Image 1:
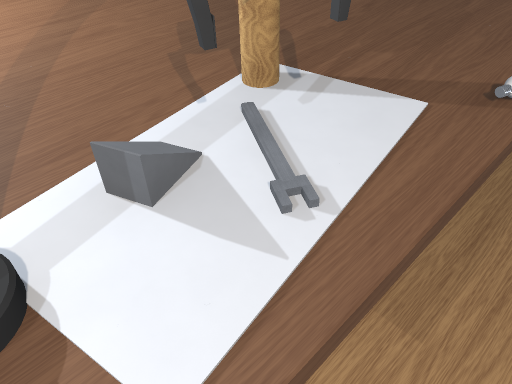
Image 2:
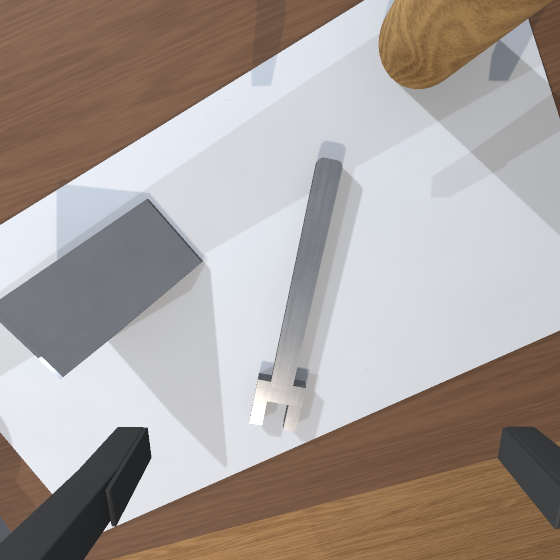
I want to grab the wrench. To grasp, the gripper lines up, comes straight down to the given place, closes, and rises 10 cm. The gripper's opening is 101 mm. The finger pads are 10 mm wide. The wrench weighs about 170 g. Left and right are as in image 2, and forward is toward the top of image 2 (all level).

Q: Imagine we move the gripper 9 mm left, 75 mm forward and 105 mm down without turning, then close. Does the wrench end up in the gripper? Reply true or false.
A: true

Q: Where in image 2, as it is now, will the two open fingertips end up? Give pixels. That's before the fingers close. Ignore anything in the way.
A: (198, 186) and (384, 184)
